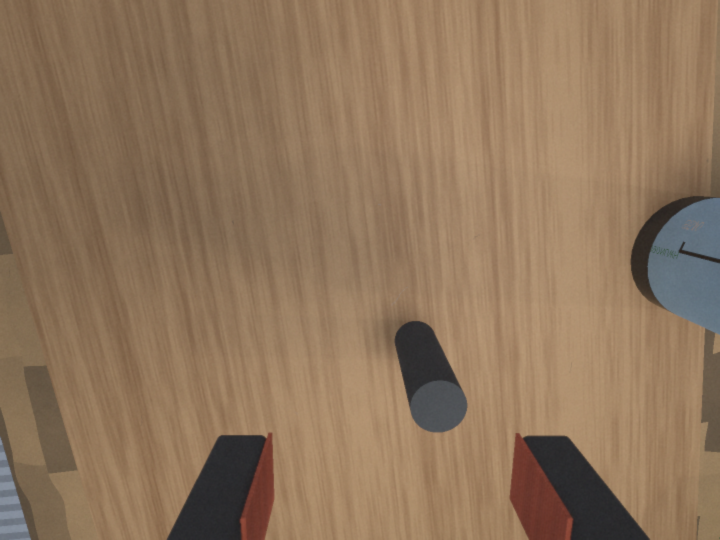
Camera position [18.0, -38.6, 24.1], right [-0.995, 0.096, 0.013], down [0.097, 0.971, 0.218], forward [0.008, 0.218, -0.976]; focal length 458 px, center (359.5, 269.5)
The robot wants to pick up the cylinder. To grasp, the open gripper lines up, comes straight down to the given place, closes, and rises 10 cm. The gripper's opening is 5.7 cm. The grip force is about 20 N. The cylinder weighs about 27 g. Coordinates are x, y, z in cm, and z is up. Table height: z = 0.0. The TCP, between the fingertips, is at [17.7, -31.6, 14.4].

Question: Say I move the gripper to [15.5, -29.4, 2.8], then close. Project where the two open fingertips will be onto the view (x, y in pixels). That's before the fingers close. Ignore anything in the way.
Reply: [364, 351] and [479, 352]

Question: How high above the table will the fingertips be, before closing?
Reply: 2.8 cm

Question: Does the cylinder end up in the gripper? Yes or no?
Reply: Yes

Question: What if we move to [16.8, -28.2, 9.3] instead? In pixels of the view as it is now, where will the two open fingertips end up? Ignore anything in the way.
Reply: [336, 454] and [492, 454]

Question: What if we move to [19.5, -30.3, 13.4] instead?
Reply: [222, 490] and [437, 490]
